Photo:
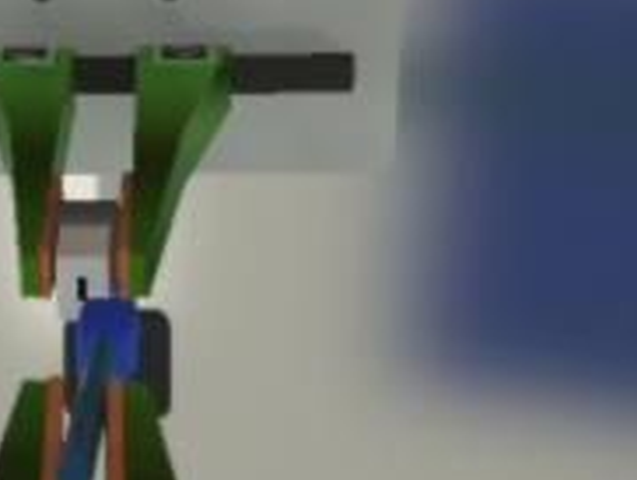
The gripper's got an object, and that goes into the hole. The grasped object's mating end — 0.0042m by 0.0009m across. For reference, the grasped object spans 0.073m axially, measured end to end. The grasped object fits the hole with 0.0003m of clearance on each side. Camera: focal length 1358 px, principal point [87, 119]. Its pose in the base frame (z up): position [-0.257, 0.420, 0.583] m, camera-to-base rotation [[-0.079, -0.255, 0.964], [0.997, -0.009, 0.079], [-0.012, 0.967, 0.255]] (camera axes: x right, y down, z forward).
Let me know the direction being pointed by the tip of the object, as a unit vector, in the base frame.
[0.98, 0.18, 0.03]
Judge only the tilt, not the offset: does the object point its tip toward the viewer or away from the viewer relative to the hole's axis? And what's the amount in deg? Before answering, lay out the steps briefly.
Tip at [118, 290]
50 mm back along its center line: [90, 412]
If it were straight, that would be at [110, 446]
The difference has a component of 31.3 px toward the viewer
At about 6.15 px/mm, that's 31.3 / 6.15 = 5.1 mm
Its rear end leans asin(5.1 / 50) = 6° that way, so its tip points away from the viewer
=> Away, 6°
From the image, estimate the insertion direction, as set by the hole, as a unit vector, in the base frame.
[0.99, 0.12, -0.07]
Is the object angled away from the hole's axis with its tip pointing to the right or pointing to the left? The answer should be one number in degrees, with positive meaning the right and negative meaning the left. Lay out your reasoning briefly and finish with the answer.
Tip at [118, 290]
50 mm back along its center line: [90, 412]
If it were straight, that would be at [110, 446]
The difference has a component of 22.9 px to the left
At about 7.06 px/mm, that's 22.9 / 7.06 = 3.2 mm
Its rear end leans asin(3.2 / 50) = 4° that way, so its tip points to the right
=> 4
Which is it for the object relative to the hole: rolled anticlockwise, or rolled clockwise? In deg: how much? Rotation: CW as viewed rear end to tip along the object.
Hard to tell from this view: somewhere between 13° clockwise and 25° anticlockwise. I'd look again from closer, or from another side.
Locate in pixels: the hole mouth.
[82, 289]
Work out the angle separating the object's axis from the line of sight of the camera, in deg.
20°
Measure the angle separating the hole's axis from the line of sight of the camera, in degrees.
26°
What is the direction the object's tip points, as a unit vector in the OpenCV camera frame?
[0.10, -0.22, 0.97]
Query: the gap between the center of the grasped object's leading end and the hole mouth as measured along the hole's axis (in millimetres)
0.4 mm
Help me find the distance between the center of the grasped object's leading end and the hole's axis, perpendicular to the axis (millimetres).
6.5 mm
